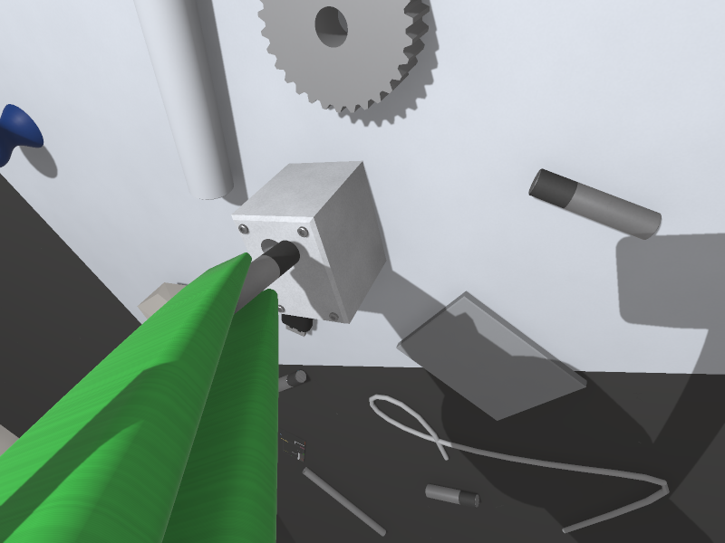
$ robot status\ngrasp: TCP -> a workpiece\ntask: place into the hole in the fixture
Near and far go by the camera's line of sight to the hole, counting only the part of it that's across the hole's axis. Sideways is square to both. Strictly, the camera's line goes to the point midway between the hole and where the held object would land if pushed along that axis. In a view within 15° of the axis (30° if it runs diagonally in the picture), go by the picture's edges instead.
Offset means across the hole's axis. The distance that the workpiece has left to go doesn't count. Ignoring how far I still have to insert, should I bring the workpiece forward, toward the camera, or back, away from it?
I should bring it back.
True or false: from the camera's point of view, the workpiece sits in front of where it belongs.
True
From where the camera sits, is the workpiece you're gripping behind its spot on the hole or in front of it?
In front
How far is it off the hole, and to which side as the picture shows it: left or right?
4.9 mm to the right
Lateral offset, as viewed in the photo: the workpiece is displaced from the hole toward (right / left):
Right
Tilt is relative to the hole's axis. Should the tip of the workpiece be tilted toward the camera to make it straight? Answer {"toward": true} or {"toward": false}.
{"toward": true}
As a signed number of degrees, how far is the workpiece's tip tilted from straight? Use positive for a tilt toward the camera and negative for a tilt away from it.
-7°
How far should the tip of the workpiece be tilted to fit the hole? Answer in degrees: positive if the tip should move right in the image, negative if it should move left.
-8°
